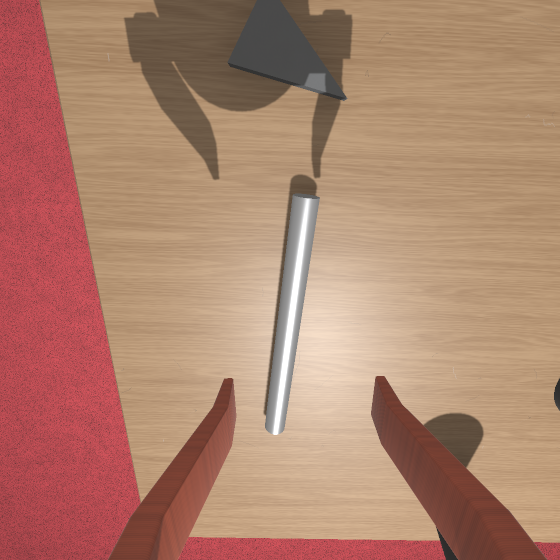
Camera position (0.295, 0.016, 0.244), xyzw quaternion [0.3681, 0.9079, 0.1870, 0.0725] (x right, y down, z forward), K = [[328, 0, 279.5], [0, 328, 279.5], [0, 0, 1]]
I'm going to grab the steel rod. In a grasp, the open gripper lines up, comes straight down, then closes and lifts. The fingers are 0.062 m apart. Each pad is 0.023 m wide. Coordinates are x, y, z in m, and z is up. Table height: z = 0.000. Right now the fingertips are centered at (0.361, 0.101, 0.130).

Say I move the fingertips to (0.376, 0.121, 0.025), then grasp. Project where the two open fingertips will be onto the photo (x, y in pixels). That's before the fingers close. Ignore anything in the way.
(257, 325) and (337, 324)

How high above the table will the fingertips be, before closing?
0.025 m

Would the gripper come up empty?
Yes

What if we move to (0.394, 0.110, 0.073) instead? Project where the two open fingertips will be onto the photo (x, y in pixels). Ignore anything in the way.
(221, 370) and (317, 369)

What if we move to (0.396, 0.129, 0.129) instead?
(228, 466) and (351, 464)

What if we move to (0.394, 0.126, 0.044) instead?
(243, 357) and (326, 356)

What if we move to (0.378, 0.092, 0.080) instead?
(214, 346) and (318, 344)

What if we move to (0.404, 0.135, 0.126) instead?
(227, 474) and (346, 472)

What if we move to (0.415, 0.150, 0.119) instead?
(236, 484) and (346, 483)

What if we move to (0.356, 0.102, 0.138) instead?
(242, 408) and (389, 406)

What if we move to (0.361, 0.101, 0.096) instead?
(242, 353) and (356, 352)
